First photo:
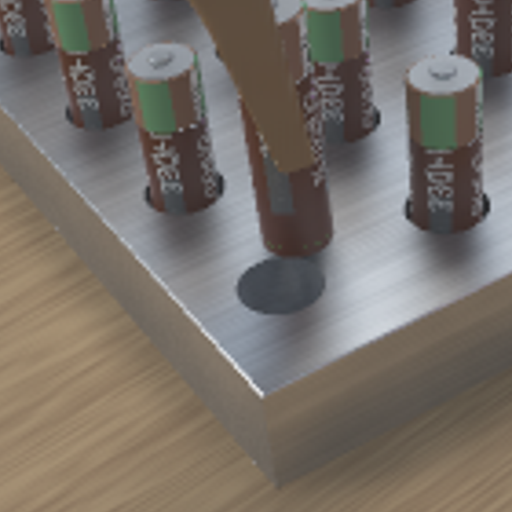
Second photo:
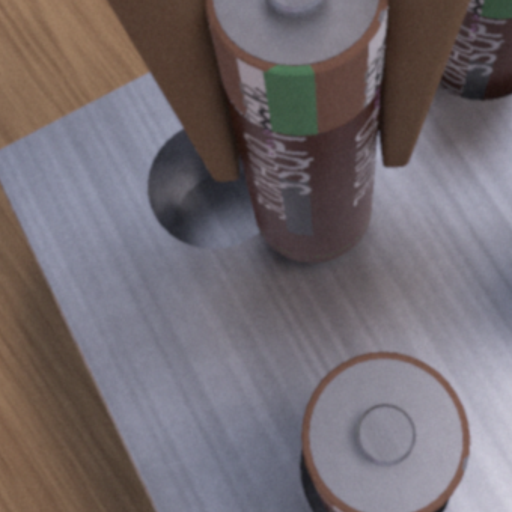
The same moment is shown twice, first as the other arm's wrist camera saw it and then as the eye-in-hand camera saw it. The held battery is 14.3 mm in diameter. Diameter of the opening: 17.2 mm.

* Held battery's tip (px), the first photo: (297, 236)
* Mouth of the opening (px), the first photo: (280, 285)
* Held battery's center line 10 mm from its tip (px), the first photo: (292, 195)
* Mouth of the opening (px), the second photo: (215, 182)
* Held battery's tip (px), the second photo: (312, 206)
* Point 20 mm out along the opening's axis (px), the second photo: (193, 119)
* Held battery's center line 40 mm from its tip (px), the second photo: (300, 51)
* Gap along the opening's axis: 2 mm
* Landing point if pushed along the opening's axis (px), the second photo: (313, 211)
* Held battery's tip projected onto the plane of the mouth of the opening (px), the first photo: (298, 243)

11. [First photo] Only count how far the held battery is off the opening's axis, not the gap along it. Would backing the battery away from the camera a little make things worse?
Yes

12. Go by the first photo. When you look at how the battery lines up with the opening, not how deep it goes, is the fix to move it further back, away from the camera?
No

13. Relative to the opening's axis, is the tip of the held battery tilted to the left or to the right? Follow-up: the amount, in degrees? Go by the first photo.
Right, 1°

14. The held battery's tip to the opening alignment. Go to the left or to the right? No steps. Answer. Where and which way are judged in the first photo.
Left

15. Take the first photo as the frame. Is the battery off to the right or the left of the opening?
It's off to the right.

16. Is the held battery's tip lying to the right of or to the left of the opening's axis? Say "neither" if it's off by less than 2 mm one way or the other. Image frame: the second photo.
Right

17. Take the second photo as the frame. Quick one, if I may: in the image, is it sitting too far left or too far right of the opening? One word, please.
right

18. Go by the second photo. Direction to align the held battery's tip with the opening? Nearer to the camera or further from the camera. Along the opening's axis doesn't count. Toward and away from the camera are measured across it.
Further
